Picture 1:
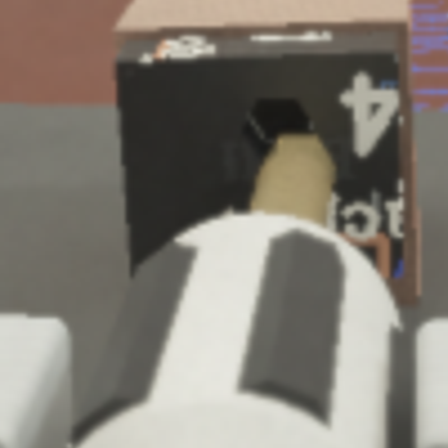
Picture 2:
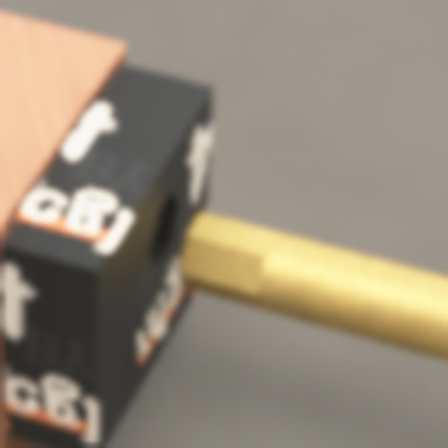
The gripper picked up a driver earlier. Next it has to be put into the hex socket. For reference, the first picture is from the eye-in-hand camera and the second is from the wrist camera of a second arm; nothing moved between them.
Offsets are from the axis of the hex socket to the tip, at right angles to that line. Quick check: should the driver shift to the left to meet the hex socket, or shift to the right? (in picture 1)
It should shift to the left.
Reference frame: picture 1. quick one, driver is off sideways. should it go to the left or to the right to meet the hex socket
to the left
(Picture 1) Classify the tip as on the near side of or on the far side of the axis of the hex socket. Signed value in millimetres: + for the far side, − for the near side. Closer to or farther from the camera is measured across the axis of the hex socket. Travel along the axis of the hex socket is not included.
+3
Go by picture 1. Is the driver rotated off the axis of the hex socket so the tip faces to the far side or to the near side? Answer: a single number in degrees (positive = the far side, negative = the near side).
0
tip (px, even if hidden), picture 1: (299, 165)
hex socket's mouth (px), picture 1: (278, 130)
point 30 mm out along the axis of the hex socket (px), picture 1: (260, 200)
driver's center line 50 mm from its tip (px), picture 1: (271, 302)
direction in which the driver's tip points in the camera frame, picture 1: [0.03, -0.31, 0.95]
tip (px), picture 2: (188, 249)
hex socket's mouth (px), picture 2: (163, 230)
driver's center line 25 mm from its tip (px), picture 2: (397, 307)
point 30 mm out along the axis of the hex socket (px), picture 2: (419, 300)
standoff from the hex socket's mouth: 2 mm
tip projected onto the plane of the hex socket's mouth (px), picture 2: (170, 244)
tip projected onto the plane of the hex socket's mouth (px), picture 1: (300, 160)
